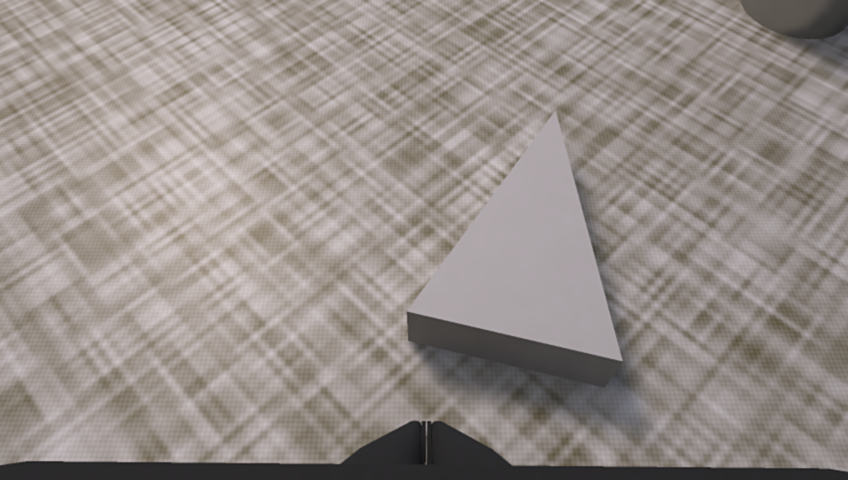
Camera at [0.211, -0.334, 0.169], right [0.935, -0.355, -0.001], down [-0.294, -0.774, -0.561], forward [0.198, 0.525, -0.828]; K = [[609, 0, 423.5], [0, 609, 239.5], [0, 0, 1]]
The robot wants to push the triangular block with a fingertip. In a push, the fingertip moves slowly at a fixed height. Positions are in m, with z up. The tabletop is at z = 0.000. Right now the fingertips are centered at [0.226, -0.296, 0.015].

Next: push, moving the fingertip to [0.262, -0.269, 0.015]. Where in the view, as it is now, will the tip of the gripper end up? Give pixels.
[511, 315]

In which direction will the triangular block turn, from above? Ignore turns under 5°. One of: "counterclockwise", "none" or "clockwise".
none
